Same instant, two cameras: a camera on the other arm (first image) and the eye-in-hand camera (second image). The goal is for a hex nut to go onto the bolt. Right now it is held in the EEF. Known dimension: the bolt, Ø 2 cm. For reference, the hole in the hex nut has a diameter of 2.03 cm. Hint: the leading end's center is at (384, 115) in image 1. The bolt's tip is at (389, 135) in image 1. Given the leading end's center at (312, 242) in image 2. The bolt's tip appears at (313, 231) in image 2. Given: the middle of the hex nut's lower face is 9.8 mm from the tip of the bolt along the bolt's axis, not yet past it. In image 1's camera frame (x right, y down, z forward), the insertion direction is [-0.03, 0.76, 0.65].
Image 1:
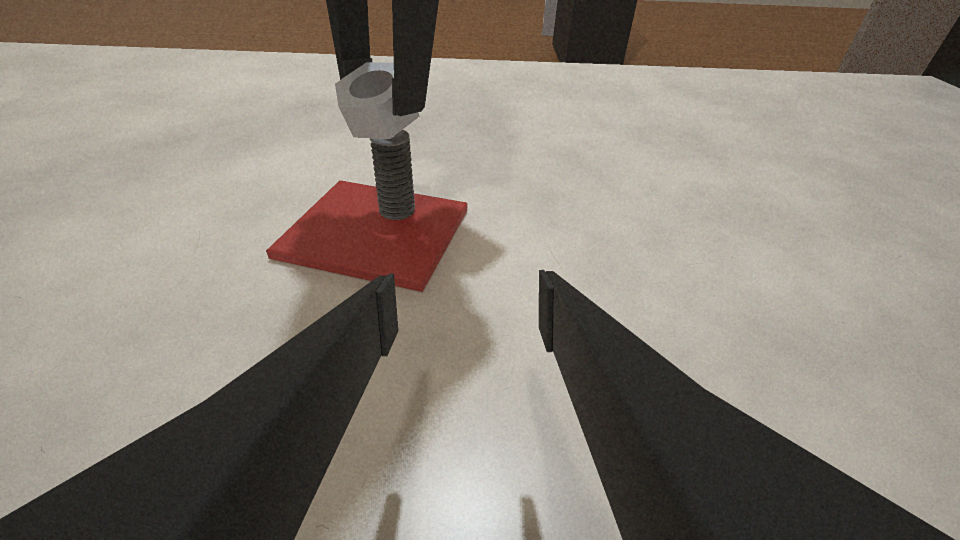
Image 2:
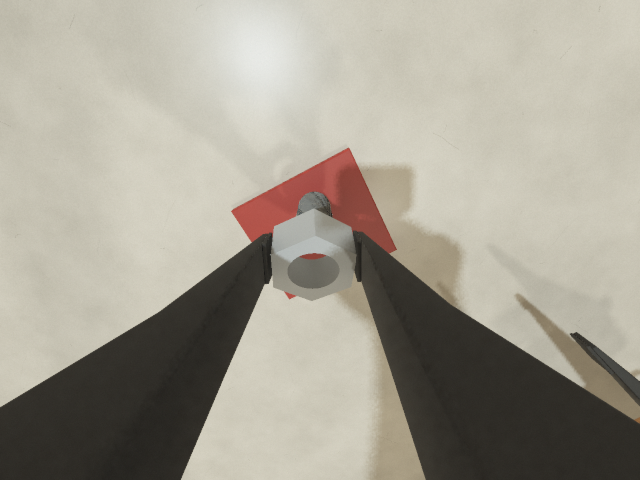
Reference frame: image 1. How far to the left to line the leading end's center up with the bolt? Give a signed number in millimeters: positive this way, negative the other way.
-2
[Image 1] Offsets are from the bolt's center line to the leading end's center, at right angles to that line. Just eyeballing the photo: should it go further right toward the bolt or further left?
It should go further right.
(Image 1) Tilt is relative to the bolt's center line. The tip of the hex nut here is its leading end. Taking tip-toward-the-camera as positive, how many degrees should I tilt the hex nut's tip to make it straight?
13 degrees
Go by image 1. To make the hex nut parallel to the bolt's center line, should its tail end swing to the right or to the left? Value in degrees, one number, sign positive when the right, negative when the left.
+14
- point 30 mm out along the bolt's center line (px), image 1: (382, 70)
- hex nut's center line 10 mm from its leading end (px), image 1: (376, 97)
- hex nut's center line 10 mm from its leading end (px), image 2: (312, 259)
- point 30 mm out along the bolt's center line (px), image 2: (313, 260)
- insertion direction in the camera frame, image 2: [-0.01, -0.35, 0.94]
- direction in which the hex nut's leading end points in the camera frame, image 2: [-0.05, -0.63, 0.77]
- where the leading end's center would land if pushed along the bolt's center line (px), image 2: (312, 234)
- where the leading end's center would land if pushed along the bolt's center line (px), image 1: (386, 135)
